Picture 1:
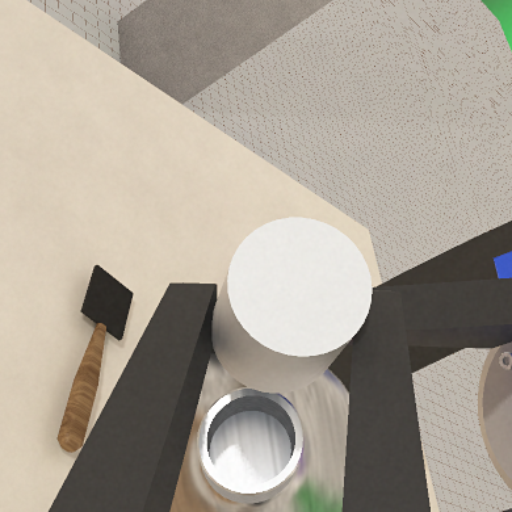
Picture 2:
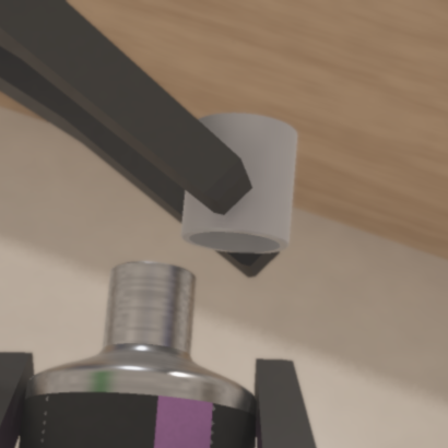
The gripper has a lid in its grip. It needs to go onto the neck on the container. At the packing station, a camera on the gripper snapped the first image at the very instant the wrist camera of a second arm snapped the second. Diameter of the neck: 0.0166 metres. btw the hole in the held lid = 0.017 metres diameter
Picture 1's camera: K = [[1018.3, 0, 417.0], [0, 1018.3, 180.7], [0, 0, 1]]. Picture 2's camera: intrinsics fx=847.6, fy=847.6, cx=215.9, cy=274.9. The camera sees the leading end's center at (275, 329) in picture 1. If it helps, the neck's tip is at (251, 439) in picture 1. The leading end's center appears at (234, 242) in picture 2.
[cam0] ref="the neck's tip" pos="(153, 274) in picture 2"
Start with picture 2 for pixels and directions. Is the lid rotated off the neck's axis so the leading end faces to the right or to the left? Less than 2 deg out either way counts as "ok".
ok

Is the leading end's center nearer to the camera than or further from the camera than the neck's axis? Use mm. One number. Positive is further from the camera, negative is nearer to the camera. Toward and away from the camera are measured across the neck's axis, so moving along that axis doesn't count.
-7.1

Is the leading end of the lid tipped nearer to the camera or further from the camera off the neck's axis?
further

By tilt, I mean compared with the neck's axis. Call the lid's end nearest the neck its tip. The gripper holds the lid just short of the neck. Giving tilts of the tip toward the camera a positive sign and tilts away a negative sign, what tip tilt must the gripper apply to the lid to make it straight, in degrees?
+8°
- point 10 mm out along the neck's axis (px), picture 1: (252, 430)
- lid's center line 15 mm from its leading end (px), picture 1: (292, 299)
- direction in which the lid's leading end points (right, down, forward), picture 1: [-0.28, 0.41, 0.86]
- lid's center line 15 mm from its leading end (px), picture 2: (241, 165)
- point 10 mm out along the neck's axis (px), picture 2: (157, 226)
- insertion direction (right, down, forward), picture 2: [-0.06, 0.95, -0.30]
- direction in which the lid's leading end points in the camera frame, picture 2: [-0.09, 0.98, -0.16]
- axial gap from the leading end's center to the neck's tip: 5.3 mm
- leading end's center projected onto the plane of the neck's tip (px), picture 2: (232, 269)
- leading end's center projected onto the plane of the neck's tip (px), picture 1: (274, 337)
